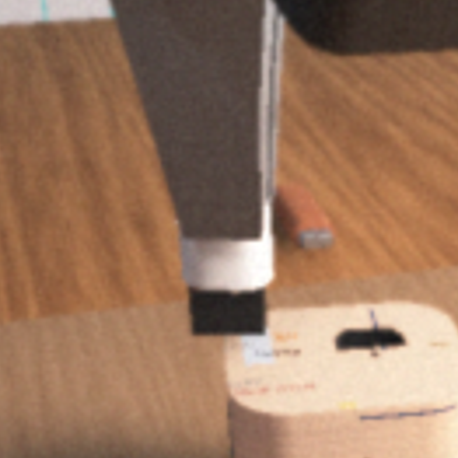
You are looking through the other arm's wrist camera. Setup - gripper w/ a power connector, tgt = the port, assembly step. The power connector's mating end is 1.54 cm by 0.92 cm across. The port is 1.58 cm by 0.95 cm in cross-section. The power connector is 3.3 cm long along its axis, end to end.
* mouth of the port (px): (369, 338)
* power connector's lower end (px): (231, 326)
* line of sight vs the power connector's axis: 63°
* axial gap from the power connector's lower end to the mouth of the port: 5.2 mm
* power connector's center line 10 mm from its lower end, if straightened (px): (227, 283)
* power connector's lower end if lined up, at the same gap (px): (369, 317)
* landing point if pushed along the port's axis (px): (232, 347)
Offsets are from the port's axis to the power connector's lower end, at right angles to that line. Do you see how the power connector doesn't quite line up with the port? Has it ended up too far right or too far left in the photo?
It's ended up too far left.
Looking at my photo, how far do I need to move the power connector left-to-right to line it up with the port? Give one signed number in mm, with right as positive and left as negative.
+29.7 mm
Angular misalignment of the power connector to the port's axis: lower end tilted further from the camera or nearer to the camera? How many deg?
1° nearer
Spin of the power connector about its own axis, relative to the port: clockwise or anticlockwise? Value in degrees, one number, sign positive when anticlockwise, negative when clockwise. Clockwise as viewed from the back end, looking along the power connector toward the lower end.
-10
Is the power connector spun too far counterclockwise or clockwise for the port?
Clockwise
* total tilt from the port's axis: 1°
